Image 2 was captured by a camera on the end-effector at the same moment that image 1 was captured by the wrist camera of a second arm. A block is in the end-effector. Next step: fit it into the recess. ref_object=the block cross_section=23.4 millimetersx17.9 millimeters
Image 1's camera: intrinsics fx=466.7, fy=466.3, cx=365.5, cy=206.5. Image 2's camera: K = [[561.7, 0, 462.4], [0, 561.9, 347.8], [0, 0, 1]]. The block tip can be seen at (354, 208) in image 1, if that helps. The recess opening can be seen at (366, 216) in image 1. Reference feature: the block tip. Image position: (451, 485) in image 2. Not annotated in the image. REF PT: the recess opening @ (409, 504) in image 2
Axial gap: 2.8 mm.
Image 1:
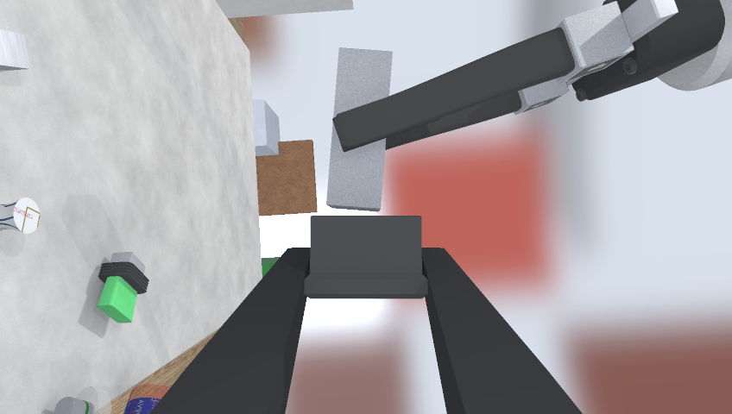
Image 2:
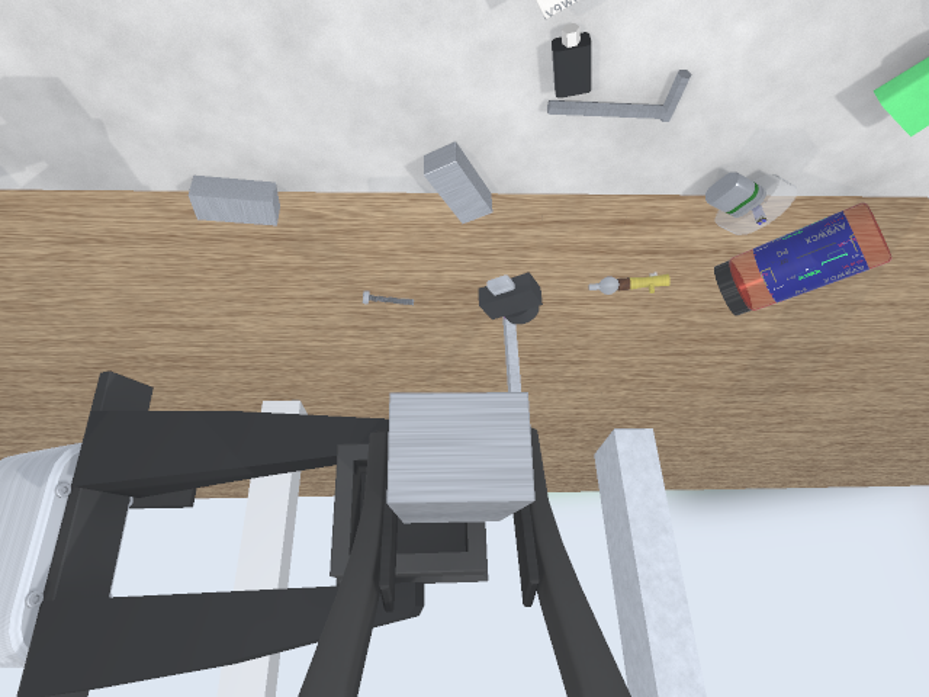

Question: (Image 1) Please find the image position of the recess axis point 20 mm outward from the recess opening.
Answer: (366, 155)
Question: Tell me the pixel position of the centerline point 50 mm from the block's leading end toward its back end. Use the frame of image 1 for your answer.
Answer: (365, 69)
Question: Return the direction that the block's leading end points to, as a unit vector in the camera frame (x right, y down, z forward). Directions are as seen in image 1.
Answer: [-0.08, 1.00, -0.05]
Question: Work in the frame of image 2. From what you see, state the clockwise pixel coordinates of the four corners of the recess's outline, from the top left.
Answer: (353, 460), (464, 457), (468, 551), (349, 555)
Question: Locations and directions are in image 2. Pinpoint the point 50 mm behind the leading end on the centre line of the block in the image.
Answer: (459, 448)
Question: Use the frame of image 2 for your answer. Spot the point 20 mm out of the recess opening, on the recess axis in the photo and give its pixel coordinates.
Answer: (404, 489)
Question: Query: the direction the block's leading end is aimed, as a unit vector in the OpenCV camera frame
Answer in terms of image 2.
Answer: [-0.05, 0.35, 0.94]
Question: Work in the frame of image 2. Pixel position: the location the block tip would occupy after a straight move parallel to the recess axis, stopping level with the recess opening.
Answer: (451, 487)
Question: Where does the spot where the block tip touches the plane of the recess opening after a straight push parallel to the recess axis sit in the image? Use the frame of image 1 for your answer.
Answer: (354, 216)
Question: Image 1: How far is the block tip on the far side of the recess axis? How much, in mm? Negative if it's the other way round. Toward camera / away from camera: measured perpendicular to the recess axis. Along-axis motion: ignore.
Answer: 11
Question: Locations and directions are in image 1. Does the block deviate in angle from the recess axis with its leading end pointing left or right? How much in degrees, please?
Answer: Left, 4.4°
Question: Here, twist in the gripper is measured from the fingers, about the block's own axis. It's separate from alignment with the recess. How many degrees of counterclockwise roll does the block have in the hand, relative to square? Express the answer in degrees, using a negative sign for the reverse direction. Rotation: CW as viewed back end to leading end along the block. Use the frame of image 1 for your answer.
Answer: -0.5
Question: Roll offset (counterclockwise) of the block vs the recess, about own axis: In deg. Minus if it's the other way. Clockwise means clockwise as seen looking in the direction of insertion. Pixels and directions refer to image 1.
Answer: -0.5
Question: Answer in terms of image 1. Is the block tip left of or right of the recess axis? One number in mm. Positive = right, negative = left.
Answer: -4
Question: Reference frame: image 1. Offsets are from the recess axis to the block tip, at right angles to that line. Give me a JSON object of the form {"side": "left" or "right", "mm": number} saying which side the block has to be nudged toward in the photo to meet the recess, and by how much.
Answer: {"side": "right", "mm": 4}
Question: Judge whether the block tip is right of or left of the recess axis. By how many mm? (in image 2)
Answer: Right, 10 mm
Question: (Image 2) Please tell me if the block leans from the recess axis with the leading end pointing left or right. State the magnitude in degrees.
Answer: Left, 1.0°
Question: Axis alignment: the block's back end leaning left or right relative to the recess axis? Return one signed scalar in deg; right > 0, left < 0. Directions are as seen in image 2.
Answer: 1.0
